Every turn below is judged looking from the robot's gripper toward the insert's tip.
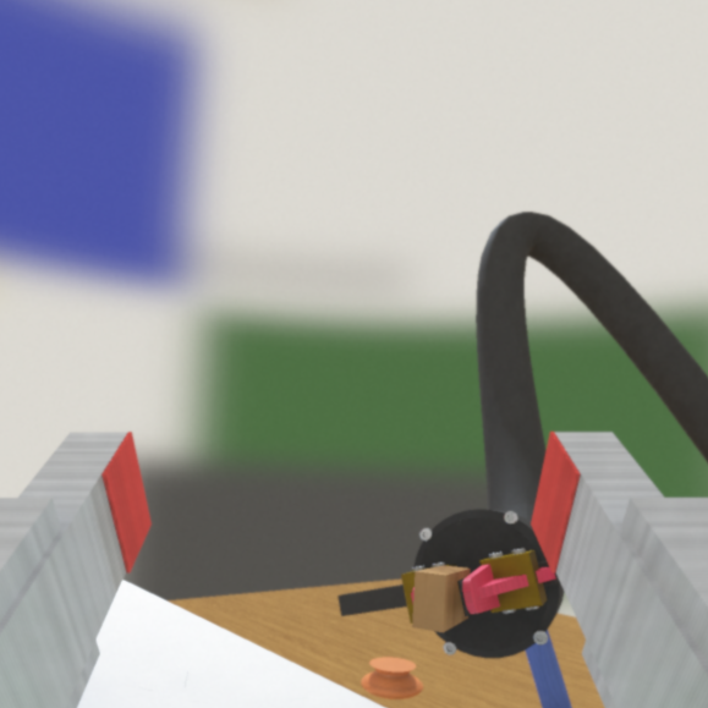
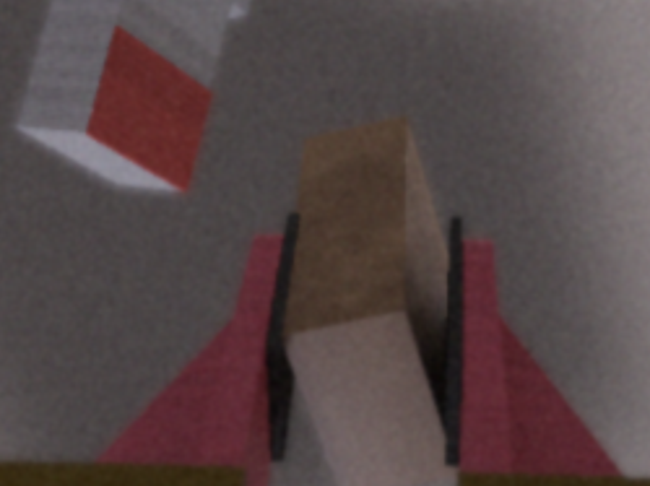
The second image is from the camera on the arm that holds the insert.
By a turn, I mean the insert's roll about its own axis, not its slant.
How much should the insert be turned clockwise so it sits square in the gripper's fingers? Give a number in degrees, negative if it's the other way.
+15

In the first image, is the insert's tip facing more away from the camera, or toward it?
Toward

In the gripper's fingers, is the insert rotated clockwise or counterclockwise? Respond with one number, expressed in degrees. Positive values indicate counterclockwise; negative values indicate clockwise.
+15
